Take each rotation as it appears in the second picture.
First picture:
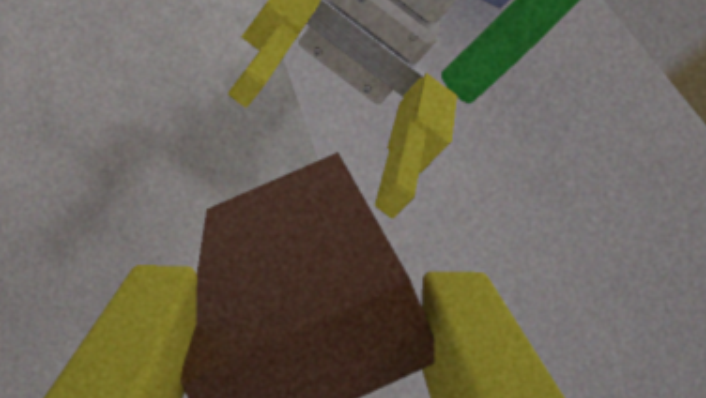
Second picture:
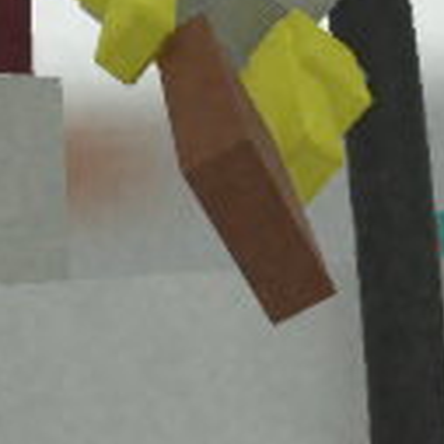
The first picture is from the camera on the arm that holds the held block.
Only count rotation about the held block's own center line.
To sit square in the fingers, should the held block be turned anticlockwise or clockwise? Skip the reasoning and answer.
Anticlockwise
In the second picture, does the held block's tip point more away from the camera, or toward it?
Toward
